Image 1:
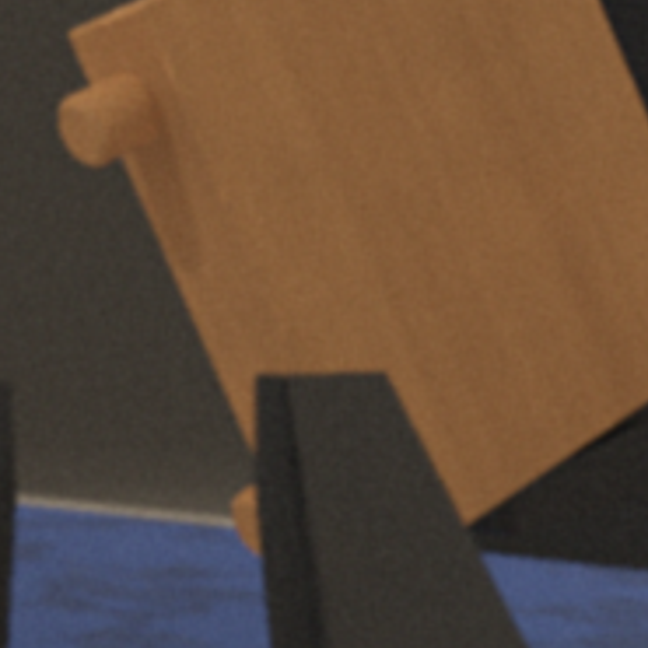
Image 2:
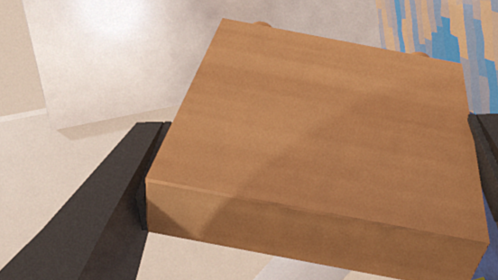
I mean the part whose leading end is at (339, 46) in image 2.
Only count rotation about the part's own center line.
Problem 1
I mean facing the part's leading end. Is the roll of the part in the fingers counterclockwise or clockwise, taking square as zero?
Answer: counterclockwise
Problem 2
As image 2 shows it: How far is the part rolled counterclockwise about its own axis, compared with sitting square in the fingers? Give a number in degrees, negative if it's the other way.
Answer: -10
